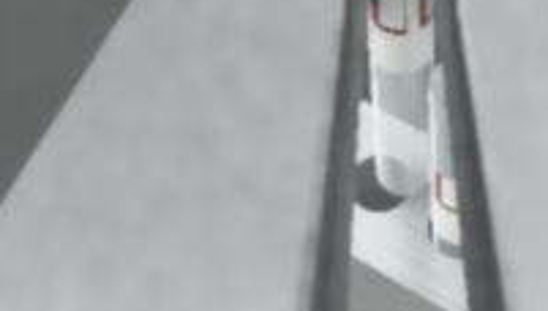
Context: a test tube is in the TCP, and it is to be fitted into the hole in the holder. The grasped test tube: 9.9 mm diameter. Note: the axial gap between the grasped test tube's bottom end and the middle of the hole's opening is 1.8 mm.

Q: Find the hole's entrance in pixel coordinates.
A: (379, 183)
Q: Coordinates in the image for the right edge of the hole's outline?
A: (411, 180)
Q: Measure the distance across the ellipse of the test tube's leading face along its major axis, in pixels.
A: 49
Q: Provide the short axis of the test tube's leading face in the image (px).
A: 44
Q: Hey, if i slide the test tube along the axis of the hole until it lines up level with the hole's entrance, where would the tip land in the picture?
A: (404, 178)
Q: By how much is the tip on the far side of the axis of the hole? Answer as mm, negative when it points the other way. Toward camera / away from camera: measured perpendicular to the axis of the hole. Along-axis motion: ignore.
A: +0.7
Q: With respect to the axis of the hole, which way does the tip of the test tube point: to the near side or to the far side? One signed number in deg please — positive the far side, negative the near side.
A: +2
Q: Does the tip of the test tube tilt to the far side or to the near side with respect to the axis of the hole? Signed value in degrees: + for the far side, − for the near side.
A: +2
